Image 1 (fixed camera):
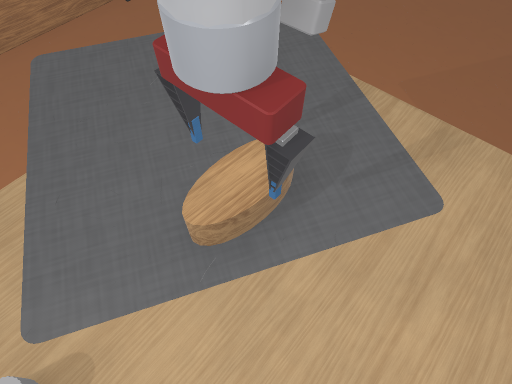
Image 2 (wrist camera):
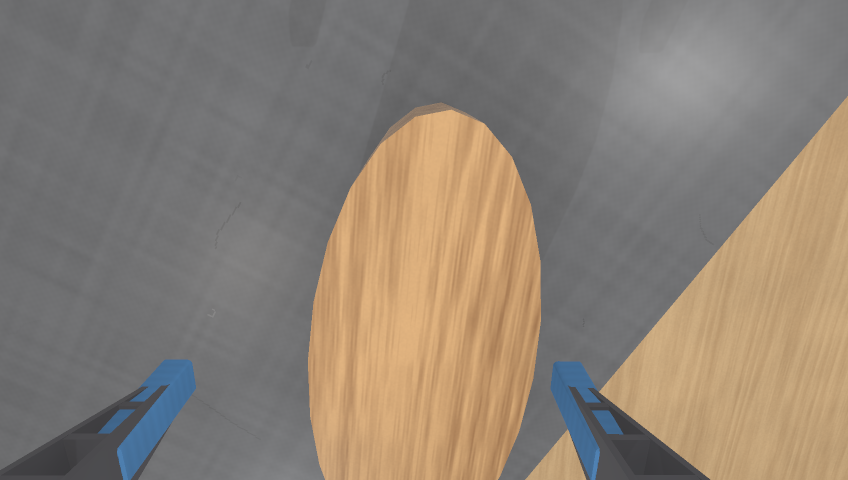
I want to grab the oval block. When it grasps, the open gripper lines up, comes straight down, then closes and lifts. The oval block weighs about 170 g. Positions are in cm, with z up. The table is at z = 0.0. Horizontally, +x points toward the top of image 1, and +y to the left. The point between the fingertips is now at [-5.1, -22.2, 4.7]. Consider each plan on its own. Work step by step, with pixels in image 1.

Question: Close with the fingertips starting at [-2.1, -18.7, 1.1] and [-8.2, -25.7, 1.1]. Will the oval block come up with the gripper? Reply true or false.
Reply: Open fingertips: [204, 163] and [270, 212]
Their height above the table: 1.1 cm
Way in: clear.
The fingers overlap it by 3.2 cm from their tips.
Width at the pads: 6.1 cm
Once gripped, the pads press on it head-on.
Weight: about 170 g
Center of mass: [243, 188], 0.3 cm horizontally from the middle of where it's gripped
The pads can hold that.
Answer: true

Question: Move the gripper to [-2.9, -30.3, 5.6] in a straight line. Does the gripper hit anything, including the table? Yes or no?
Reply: Path of the gripper's tip: [234, 165] to [317, 142]
Height above the table: 4.7 cm to 5.6 cm
Nothing is in the way.
Answer: No
